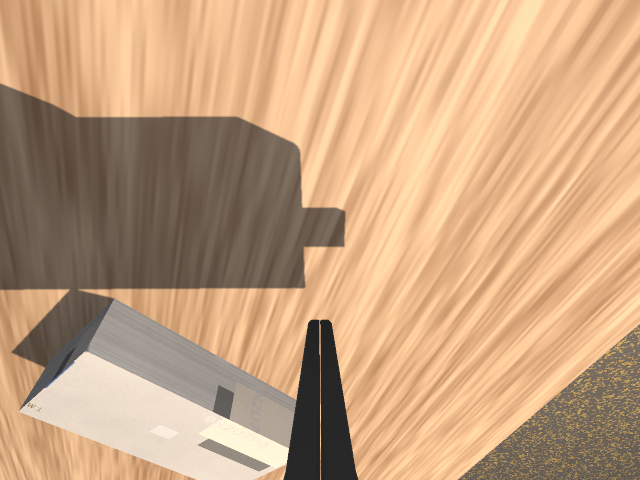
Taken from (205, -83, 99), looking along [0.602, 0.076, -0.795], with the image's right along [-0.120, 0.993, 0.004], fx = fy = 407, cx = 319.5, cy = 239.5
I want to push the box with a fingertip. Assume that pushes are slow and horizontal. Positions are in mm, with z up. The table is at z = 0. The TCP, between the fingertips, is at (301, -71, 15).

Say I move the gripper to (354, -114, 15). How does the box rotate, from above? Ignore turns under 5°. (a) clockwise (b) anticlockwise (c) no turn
c
